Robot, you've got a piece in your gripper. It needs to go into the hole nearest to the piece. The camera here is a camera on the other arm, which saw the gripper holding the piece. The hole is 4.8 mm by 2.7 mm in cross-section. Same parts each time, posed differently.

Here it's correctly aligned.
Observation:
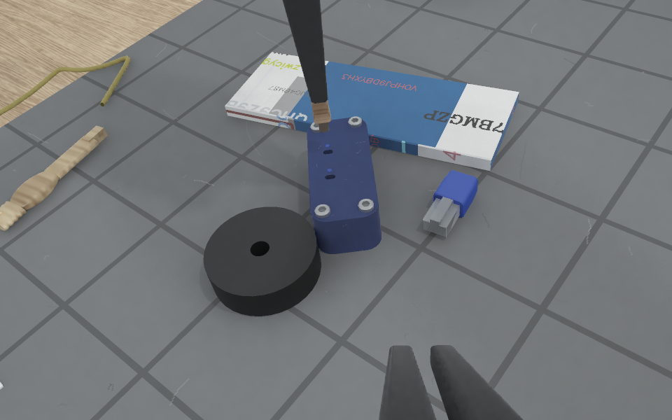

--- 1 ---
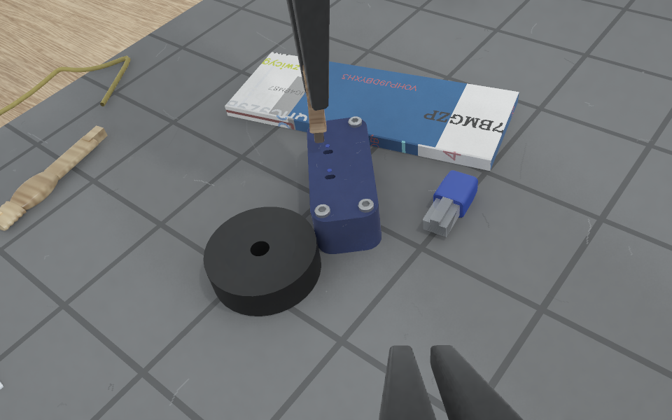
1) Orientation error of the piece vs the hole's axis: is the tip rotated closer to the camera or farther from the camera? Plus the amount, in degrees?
6 degrees closer

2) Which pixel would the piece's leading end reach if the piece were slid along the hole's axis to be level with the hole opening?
(321, 152)

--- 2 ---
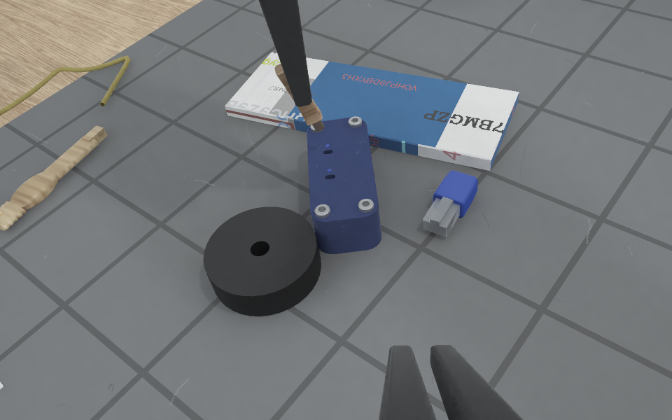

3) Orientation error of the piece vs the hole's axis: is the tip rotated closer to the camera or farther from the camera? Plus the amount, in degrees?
3 degrees farther

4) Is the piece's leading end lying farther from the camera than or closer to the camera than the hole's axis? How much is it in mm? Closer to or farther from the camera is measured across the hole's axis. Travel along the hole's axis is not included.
0.3 mm farther

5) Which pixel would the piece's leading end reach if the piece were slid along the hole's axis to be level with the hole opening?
(324, 152)

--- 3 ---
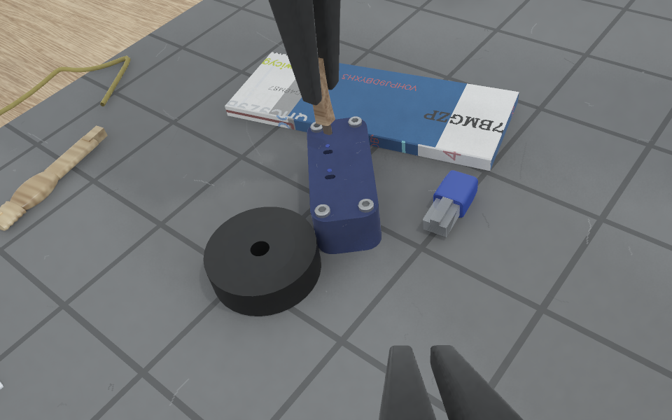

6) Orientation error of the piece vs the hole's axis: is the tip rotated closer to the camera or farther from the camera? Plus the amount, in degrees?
4 degrees closer

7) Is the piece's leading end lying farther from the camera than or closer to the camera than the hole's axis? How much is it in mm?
2.8 mm farther

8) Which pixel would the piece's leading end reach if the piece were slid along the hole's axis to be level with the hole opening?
(330, 147)

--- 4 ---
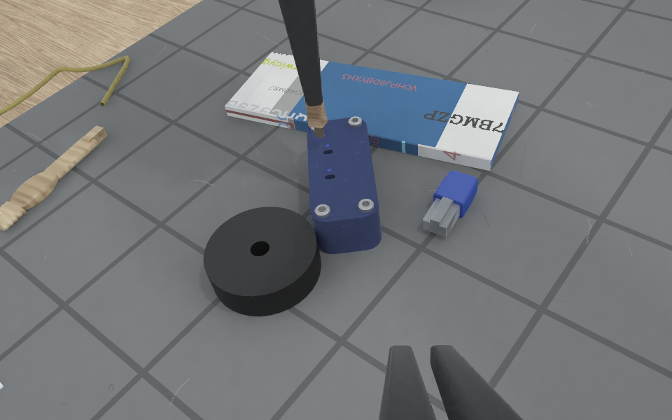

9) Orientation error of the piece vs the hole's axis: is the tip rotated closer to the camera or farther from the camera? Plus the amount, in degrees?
6 degrees closer

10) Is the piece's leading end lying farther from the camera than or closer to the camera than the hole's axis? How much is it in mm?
2.6 mm farther

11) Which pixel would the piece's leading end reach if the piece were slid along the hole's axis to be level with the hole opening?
(322, 149)
